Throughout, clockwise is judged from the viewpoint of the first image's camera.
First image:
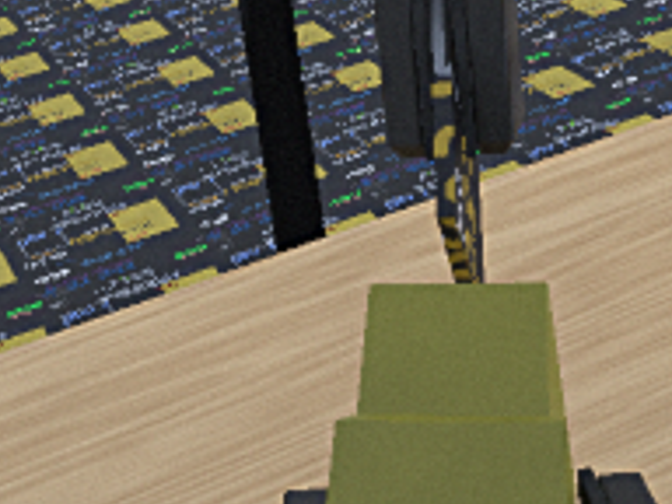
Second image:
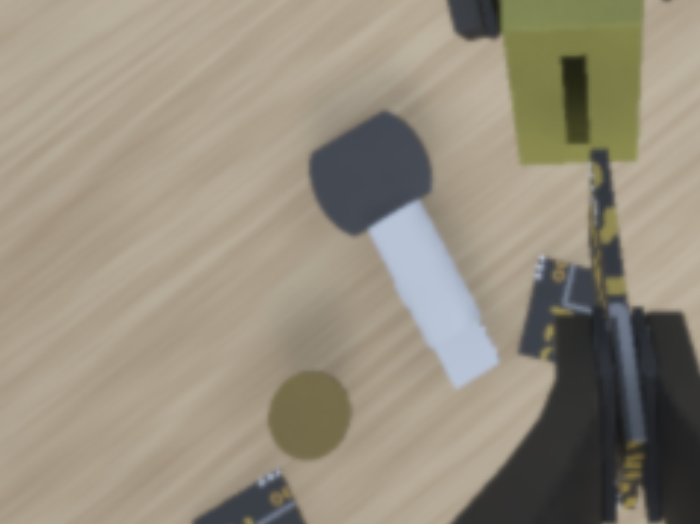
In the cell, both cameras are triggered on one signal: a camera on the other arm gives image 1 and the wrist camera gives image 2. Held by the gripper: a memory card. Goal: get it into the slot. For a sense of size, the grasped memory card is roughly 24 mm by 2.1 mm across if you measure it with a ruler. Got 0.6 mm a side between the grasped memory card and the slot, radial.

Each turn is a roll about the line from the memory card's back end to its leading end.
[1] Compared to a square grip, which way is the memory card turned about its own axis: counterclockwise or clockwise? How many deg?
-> 0°
